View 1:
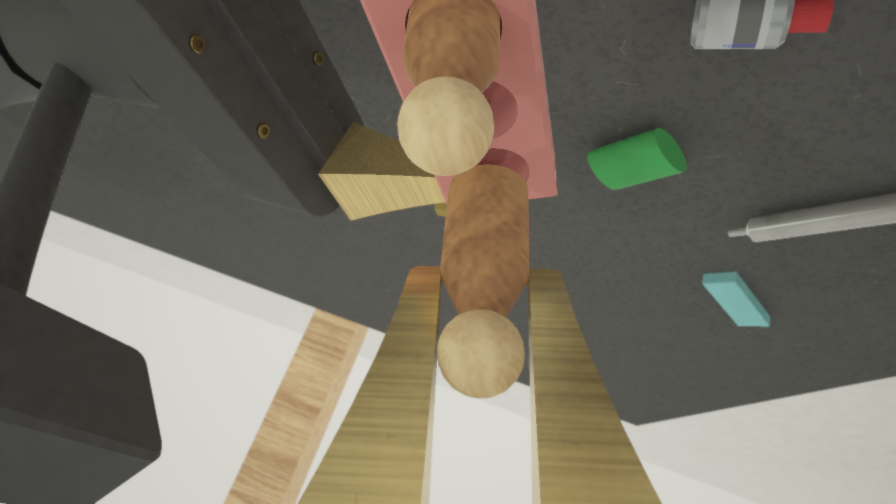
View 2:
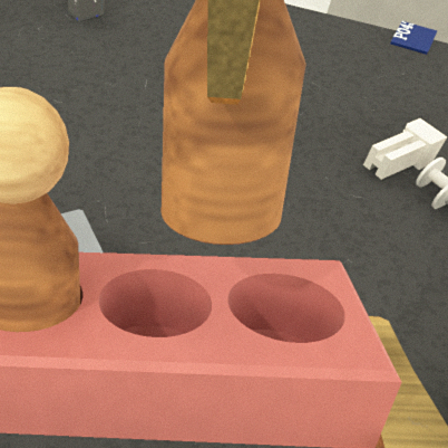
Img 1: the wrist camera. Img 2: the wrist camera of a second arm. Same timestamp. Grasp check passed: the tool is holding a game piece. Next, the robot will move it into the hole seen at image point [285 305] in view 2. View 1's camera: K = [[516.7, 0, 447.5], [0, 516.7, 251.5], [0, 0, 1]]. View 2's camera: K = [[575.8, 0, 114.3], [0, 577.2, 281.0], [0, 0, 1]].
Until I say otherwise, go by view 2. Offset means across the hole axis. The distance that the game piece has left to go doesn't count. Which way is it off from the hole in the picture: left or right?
Left
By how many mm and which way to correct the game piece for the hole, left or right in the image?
13.8 mm right
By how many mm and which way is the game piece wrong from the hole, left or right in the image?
13.8 mm left
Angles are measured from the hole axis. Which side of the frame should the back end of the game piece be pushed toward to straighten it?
Right
